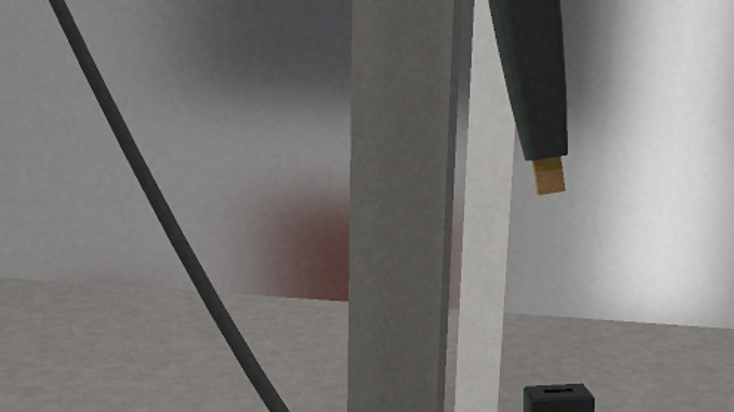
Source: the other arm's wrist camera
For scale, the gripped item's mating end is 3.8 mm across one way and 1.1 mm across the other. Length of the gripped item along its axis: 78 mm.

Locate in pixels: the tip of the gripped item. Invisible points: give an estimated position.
(551, 193)
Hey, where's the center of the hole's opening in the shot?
(558, 390)
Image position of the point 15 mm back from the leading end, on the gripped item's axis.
(535, 80)
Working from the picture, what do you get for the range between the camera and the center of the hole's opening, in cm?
14.4 cm
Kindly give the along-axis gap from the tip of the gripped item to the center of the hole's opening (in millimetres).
29
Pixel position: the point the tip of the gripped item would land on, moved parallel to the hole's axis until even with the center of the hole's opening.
(548, 391)
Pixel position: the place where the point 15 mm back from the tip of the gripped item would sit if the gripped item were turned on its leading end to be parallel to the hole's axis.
(553, 79)
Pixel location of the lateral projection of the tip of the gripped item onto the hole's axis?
(562, 193)
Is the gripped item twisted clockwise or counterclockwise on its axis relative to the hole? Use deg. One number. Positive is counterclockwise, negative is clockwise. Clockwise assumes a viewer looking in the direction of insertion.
3
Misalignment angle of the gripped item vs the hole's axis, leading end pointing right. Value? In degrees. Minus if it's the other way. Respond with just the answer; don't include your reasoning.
9
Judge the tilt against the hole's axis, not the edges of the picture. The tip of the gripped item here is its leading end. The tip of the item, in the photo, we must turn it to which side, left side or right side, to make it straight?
left
